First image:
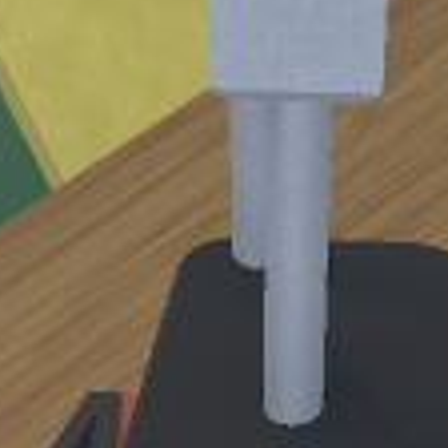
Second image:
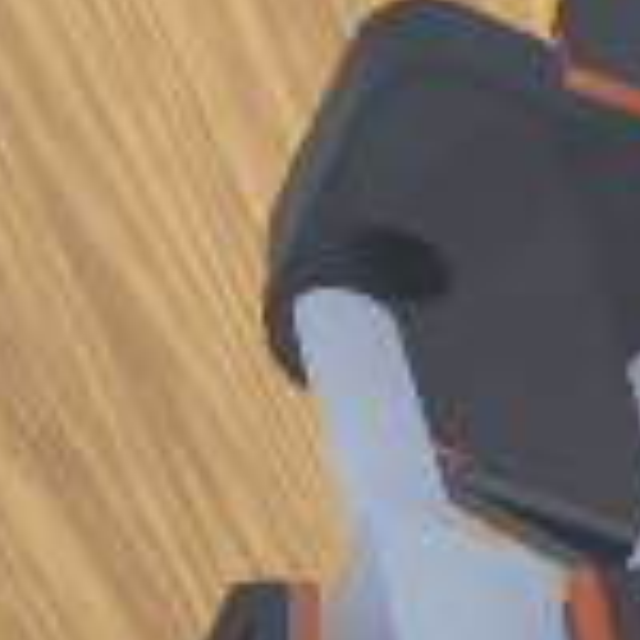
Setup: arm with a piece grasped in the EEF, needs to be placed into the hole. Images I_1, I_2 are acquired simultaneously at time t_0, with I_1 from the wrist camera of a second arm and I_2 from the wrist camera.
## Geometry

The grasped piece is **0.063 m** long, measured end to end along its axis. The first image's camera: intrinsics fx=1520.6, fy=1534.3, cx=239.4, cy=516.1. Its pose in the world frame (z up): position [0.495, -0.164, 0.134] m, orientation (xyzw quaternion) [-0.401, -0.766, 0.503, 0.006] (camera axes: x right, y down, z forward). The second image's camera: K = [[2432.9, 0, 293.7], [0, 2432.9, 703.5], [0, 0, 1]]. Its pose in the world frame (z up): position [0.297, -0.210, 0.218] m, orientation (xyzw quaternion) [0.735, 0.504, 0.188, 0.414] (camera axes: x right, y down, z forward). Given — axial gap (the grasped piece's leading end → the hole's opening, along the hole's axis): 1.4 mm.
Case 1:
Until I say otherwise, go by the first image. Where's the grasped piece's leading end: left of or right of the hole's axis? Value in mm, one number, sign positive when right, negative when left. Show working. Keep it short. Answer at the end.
Tip at (256, 245), hole at (309, 269)
Gap along the axis ≈ 1.4 mm
Pushed straight in, it lands at (256, 258)
Its miss has a component of 53.8 px left
Scale that way ≈ 10.1 px/mm
Offset = 53.8 / 10.1 = 5.3 mm
Final answer: -5.3

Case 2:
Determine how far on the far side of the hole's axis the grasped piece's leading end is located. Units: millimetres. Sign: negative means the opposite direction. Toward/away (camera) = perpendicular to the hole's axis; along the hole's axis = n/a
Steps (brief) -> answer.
The first image: tip at (256, 245), hole at (309, 269)
The second image: tip at (345, 320), hole at (398, 265)
Let g be the gap along the axis, d the offset away from the first image's camera, and s the offset to the right in the first image
s ≈ -5.3 mm
In the first image it looks 2.2 mm out along the axis: 0.91 g + 0.41 d + 0.01 s = 2.2
In the second image it looks -4.6 mm across the axis (right is positive): -0.89 d + 0.46 s = -4.6
Solving: g = 1.4 mm, d = 2.4 mm
Final answer: 2.4

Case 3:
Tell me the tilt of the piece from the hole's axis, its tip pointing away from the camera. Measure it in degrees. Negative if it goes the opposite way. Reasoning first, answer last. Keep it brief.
If it were straight, the piece would be seen about 67° from end-on
It's seen about 61° from end-on
Its back end leans 67 - 61 = 6° toward the camera, so its tip points away from the camera
Final answer: 6
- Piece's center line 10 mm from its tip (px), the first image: (256, 151)
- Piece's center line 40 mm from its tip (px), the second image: (409, 574)
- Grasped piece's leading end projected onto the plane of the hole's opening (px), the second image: (345, 313)
